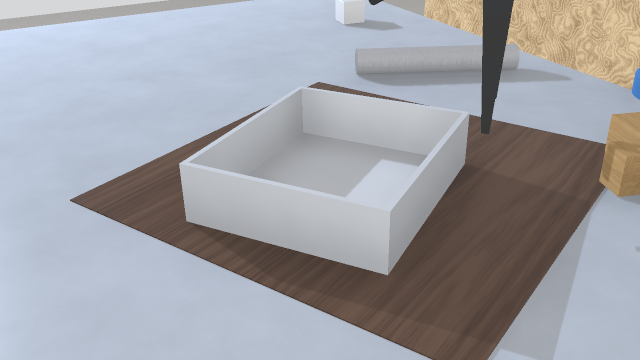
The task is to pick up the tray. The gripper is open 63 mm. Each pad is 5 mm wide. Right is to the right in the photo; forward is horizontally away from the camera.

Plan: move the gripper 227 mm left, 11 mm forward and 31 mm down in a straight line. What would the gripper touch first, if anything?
The tray
